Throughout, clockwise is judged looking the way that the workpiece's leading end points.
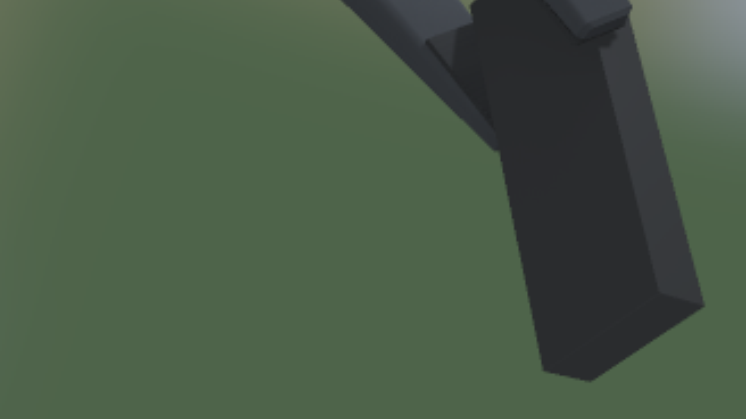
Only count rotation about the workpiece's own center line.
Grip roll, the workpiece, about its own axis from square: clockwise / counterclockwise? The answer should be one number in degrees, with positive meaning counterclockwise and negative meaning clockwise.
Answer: 18.4
